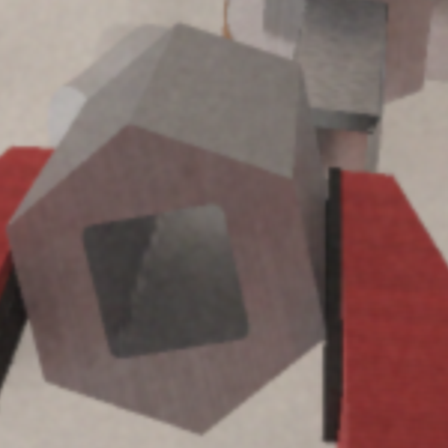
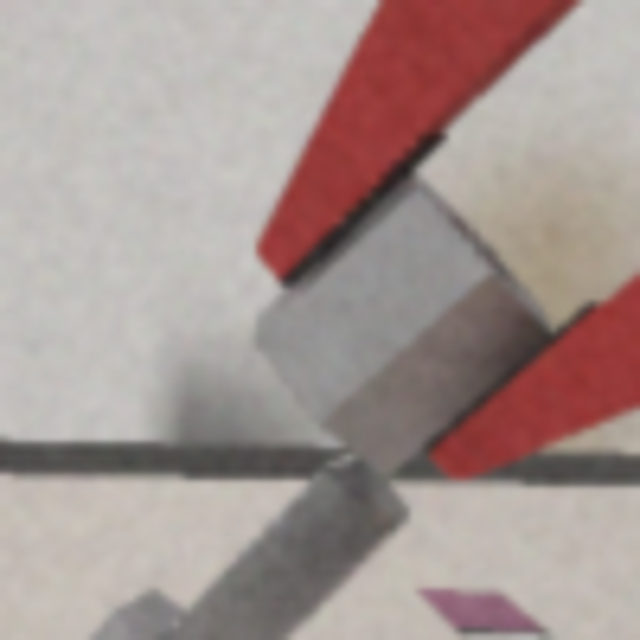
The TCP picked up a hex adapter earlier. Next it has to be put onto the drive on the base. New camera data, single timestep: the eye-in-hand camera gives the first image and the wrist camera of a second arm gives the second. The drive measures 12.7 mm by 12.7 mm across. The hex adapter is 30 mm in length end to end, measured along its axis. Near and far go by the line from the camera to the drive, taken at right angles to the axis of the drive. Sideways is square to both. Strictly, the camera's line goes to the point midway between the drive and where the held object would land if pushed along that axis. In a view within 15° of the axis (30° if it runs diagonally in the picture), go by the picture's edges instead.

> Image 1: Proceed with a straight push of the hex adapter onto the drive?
Not yet. Swing the hex adapter's rear end 3 deg left and 7 deg farther from the camera, pivoting on its leading end. Turn it 16 deg clockwise, as seen from its rear end. Shift the hex adapter 15 mm right. Then slide it straight on.
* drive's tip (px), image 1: (325, 163)
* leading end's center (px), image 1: (205, 141)
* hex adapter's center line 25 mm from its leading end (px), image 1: (173, 255)
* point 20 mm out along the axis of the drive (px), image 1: (310, 269)
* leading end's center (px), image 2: (319, 395)
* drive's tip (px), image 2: (375, 485)
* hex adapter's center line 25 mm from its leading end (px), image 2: (457, 273)
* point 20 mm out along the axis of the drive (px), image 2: (478, 382)
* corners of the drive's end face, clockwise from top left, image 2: (338, 463), (359, 453), (412, 507), (393, 520)
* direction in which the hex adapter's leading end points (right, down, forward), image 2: [-0.70, 0.64, 0.31]
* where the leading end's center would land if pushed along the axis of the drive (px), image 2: (306, 408)
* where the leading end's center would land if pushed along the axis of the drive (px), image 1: (209, 130)
